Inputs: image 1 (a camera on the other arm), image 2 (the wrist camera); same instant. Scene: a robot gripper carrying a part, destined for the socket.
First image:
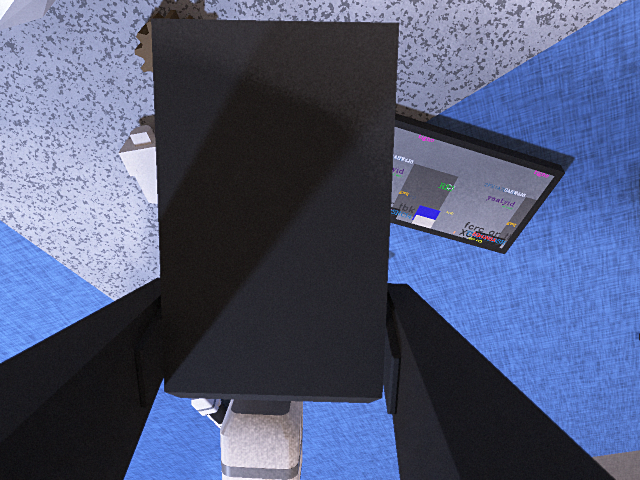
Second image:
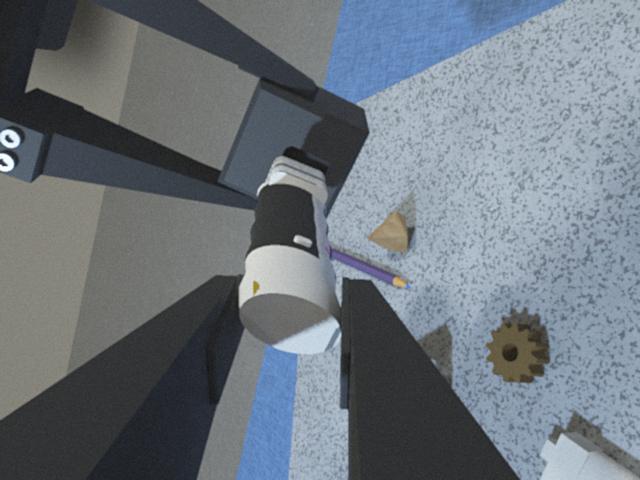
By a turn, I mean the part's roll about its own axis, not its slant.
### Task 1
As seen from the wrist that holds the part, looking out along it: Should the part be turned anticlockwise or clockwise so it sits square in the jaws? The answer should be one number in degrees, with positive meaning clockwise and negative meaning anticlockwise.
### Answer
-23
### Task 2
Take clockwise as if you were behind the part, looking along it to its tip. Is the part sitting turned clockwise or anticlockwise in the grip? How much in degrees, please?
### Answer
23° clockwise
